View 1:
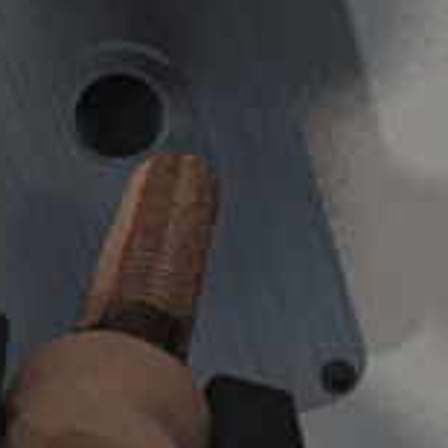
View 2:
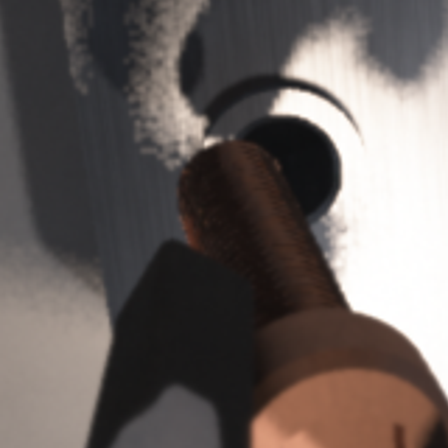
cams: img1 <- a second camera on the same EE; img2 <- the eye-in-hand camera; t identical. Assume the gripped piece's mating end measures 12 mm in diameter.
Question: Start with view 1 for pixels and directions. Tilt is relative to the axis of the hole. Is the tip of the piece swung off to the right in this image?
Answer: Yes.
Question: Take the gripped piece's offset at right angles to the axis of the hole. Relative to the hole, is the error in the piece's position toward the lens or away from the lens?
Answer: Away from the lens
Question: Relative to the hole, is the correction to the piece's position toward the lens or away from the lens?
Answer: Toward the lens
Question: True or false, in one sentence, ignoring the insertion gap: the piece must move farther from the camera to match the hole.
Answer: False, it must not move farther from the camera.
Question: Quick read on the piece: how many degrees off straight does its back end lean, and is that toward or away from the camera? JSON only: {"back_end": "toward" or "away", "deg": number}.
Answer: {"back_end": "toward", "deg": 4}
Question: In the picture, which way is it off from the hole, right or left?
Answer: right
